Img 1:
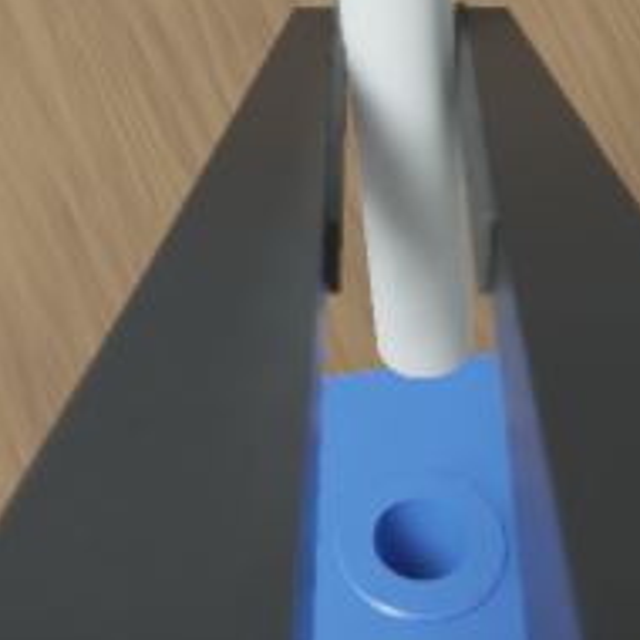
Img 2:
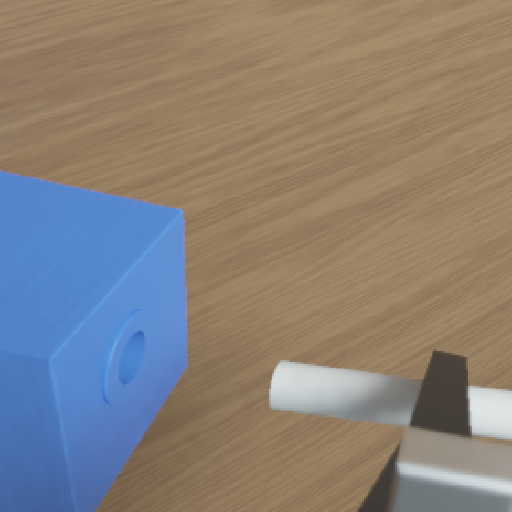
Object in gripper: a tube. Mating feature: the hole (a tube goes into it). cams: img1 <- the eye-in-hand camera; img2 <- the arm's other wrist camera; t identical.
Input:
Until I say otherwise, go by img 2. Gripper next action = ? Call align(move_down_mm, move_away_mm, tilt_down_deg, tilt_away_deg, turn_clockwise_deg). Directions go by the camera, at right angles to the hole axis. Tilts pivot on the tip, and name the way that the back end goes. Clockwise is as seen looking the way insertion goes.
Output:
align(0.0, 0.0, 3, 4, 0)
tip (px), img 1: (425, 340)
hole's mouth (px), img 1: (421, 538)
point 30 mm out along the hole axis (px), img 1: (425, 341)
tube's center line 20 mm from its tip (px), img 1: (412, 191)
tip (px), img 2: (277, 384)
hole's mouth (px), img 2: (132, 357)
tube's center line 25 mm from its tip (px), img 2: (393, 399)
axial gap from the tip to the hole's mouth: 30.1 mm
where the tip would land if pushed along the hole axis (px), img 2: (132, 357)
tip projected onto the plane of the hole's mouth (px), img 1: (421, 538)
